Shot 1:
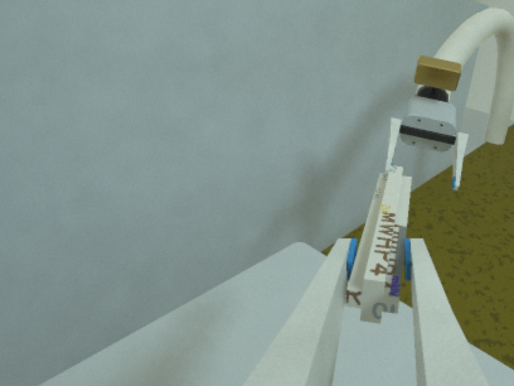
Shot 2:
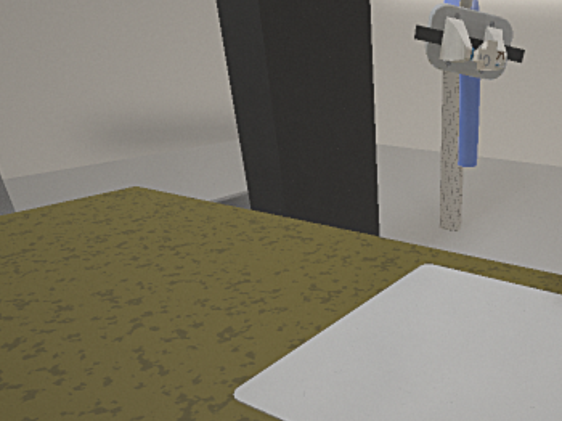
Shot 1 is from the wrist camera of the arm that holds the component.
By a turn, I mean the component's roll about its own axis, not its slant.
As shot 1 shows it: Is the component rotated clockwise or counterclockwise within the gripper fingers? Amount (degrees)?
Clockwise, 5°
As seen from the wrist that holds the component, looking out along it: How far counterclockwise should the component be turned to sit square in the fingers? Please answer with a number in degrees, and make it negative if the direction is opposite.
5
